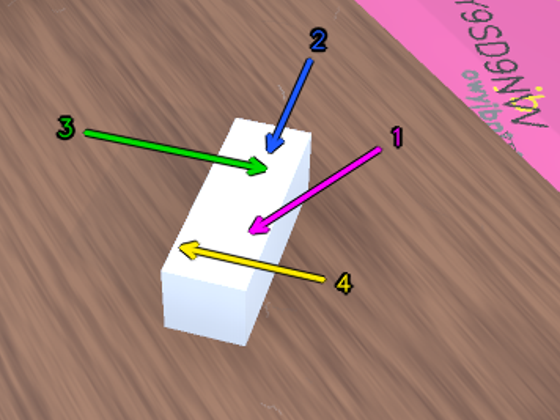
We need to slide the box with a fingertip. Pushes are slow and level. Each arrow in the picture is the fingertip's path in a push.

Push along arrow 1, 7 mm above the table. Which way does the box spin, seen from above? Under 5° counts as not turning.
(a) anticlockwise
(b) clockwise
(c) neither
a
